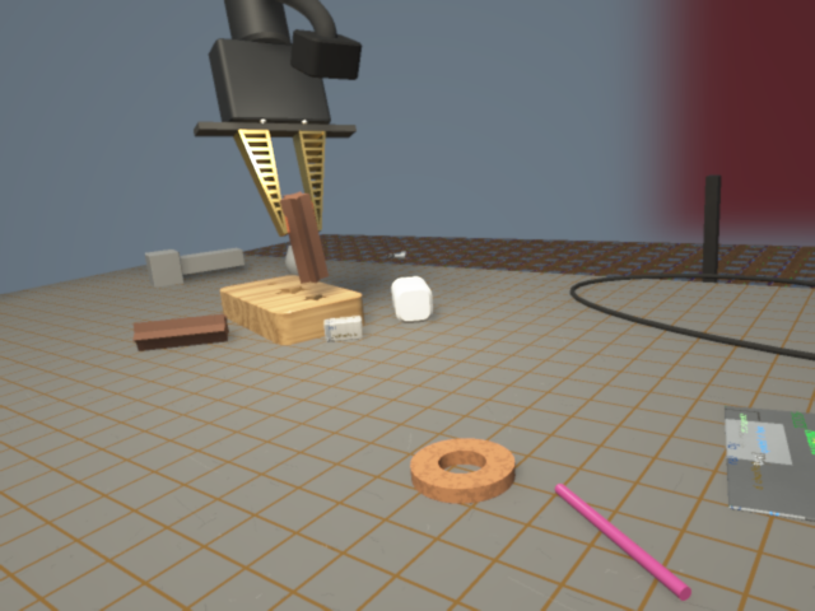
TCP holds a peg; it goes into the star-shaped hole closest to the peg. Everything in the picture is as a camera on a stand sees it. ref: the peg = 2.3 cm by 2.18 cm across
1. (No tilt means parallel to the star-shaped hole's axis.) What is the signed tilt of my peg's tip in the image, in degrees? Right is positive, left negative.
7°
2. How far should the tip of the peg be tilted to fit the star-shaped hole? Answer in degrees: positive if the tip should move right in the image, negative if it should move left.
-7°
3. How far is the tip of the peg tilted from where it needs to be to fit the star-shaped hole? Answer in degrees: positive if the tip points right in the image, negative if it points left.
+7°
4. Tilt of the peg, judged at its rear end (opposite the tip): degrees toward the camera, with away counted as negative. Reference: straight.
9°
